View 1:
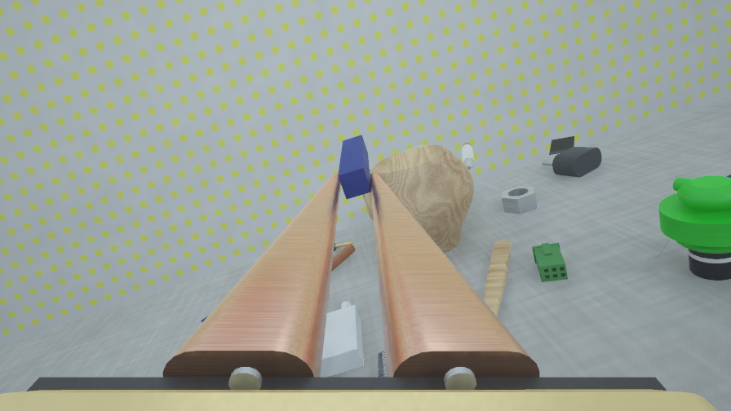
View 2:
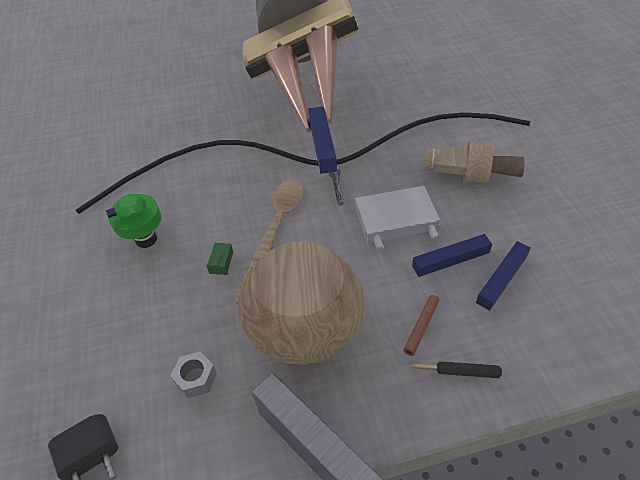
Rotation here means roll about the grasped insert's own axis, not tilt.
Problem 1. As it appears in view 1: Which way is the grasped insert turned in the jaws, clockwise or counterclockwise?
counterclockwise
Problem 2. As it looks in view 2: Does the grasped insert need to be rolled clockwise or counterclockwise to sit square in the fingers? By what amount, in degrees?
19° counterclockwise
